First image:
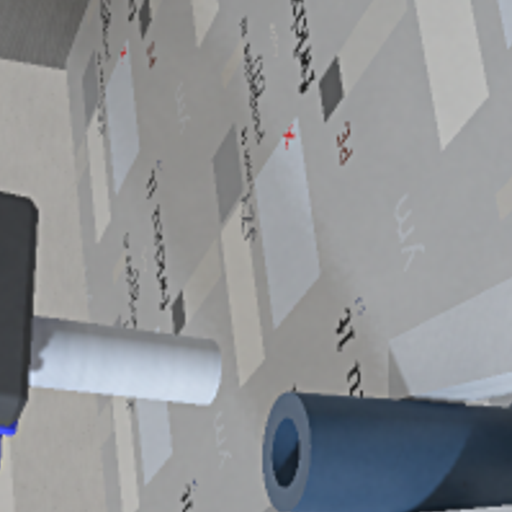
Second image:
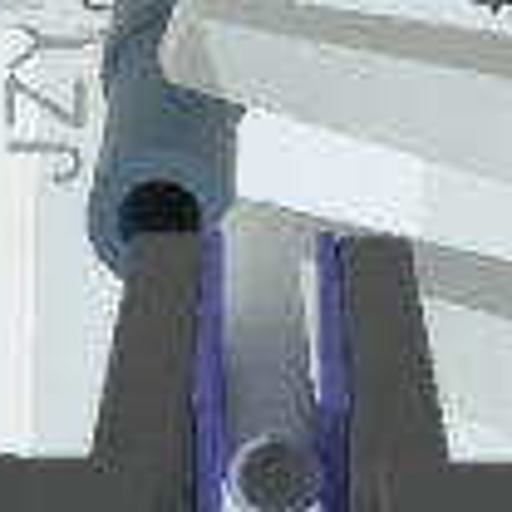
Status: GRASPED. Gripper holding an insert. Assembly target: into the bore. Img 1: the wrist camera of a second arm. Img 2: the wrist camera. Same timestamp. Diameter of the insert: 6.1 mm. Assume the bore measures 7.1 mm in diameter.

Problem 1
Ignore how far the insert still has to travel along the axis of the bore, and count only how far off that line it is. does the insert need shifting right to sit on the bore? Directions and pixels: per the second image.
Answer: no
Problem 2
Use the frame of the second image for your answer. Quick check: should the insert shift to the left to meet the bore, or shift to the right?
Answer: It should shift to the left.
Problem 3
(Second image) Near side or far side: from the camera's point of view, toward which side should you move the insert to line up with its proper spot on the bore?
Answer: Far side
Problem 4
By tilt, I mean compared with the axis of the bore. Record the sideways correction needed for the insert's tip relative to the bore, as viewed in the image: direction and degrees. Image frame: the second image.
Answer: Right, 2.4°
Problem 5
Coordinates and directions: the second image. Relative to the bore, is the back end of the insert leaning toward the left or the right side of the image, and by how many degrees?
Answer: Toward the right side, 2.4 degrees
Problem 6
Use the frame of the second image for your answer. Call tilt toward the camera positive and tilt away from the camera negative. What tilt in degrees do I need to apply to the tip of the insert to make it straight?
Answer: +1.5°
